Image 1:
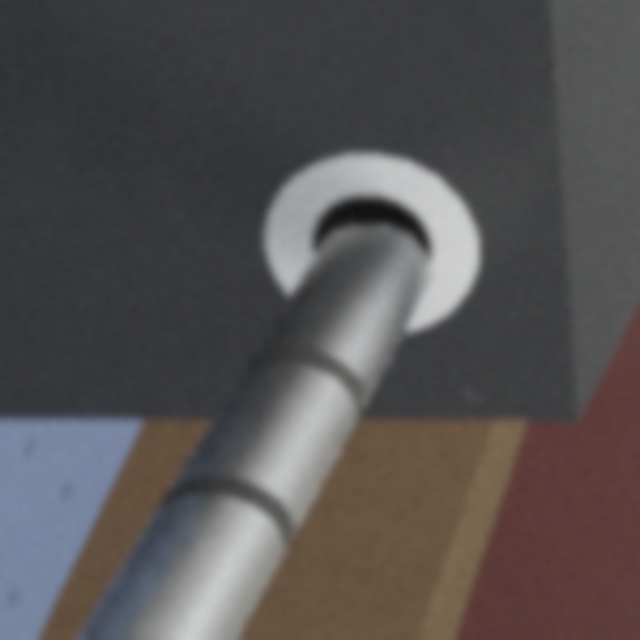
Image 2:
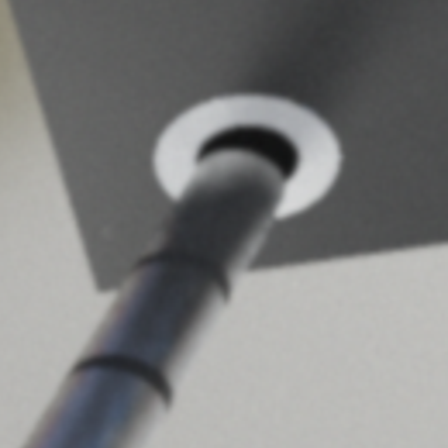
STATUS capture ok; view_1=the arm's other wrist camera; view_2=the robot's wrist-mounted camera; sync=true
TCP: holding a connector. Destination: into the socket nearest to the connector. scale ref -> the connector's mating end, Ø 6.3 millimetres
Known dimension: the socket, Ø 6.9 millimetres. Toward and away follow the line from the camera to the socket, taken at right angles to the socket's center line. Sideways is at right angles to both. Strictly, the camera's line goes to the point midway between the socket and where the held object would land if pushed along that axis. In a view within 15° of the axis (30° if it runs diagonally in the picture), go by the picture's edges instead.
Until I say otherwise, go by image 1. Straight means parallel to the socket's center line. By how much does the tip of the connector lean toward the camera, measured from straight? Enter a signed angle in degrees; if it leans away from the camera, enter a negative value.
8°
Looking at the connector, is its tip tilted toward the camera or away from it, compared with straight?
toward
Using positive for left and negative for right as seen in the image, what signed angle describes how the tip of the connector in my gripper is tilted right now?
6°
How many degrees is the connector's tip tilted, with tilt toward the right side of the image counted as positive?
-6°
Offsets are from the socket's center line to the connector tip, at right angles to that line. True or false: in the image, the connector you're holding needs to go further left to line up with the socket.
True
